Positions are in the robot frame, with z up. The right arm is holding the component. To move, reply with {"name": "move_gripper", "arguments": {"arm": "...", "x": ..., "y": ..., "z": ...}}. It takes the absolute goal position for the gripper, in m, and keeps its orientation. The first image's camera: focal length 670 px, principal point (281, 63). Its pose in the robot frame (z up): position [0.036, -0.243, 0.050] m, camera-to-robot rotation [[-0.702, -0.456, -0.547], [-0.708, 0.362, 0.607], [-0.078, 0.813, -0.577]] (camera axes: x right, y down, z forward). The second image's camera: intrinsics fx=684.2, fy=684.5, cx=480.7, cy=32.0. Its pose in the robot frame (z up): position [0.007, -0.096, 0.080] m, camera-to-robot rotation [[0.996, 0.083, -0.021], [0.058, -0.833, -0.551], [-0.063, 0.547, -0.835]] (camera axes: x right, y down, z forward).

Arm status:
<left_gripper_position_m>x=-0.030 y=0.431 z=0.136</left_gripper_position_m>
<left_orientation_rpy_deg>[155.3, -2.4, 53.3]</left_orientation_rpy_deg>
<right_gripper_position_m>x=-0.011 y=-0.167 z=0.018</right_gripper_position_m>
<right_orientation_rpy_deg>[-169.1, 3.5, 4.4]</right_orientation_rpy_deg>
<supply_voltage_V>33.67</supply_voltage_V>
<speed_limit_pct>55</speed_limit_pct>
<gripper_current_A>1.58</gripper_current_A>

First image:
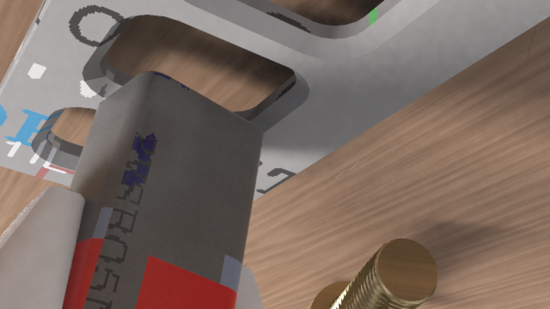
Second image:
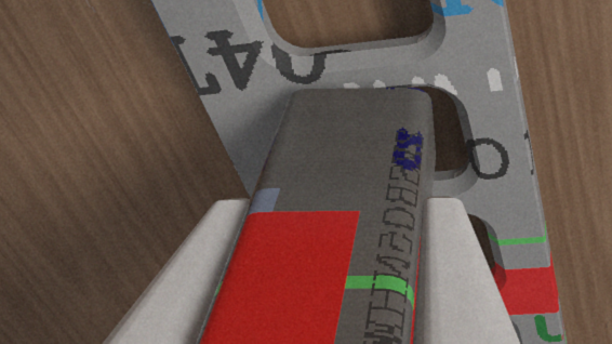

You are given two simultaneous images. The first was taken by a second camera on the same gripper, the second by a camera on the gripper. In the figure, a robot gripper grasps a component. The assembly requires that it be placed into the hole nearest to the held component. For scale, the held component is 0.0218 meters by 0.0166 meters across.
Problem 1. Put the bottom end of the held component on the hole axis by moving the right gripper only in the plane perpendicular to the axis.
{"name": "move_gripper", "arguments": {"arm": "right", "x": -0.008, "y": -0.173, "z": 0.018}}

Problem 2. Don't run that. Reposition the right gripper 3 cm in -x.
{"name": "move_gripper", "arguments": {"arm": "right", "x": -0.041, "y": -0.167, "z": 0.018}}
